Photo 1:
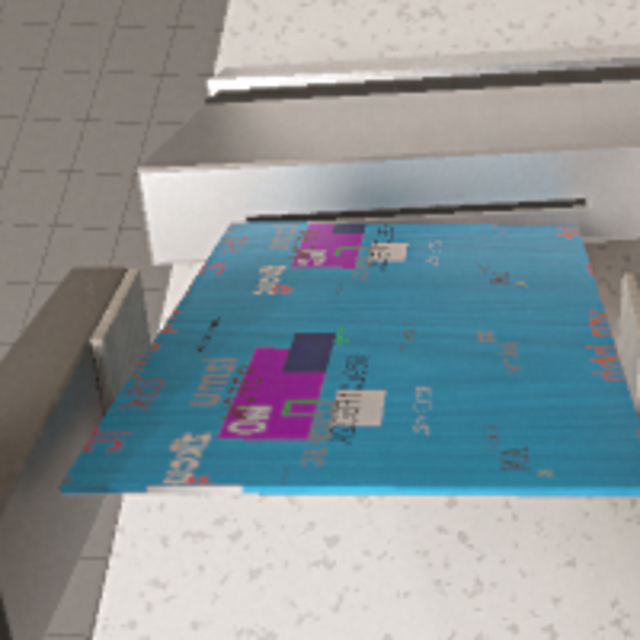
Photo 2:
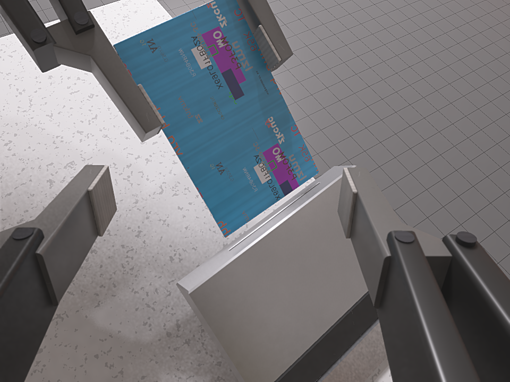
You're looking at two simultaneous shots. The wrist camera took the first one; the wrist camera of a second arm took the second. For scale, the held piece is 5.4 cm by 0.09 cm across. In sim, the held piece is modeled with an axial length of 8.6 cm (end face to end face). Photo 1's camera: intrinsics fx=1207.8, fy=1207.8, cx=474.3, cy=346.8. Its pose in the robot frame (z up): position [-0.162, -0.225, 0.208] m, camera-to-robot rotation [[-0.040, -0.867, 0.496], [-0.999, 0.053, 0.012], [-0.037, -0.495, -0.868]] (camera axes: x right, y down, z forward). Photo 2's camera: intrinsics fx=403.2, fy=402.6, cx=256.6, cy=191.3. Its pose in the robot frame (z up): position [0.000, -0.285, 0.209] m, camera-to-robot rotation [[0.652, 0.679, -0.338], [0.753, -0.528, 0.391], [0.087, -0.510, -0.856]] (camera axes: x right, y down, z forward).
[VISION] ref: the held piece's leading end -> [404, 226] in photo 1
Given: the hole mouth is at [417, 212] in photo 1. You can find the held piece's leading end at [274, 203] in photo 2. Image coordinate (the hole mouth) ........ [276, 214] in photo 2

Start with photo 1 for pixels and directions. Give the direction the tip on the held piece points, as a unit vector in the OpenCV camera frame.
[-0.01, -0.37, 0.93]
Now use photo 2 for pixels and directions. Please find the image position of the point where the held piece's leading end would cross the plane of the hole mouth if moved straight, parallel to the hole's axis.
[278, 211]
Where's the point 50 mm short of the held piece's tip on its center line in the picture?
[220, 101]
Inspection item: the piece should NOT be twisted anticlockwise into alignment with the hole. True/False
False
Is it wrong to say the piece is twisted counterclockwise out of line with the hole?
Yes
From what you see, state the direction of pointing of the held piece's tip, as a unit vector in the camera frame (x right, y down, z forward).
[0.46, 0.85, 0.27]
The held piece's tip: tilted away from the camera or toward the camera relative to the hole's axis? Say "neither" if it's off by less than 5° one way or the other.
neither
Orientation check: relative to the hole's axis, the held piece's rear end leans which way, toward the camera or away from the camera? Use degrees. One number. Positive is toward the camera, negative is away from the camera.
0
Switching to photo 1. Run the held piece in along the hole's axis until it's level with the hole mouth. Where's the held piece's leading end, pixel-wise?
[405, 218]
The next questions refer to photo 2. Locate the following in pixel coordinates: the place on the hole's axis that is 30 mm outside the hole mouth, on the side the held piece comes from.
[245, 155]
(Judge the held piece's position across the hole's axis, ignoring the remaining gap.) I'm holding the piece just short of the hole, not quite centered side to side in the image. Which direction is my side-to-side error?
Rightward.
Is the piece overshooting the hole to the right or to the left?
right
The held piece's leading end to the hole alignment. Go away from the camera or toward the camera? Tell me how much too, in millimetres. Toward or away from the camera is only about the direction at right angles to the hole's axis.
Toward, 1.6 mm
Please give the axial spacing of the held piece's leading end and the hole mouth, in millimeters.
4.5 mm
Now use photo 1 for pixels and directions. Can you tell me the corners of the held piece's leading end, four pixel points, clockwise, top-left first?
[239, 222], [568, 225], [568, 230], [240, 227]
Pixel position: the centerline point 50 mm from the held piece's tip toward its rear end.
[385, 344]
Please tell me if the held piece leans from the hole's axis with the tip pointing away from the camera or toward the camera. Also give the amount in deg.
0°
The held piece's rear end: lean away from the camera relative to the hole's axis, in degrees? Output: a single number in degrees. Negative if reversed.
0
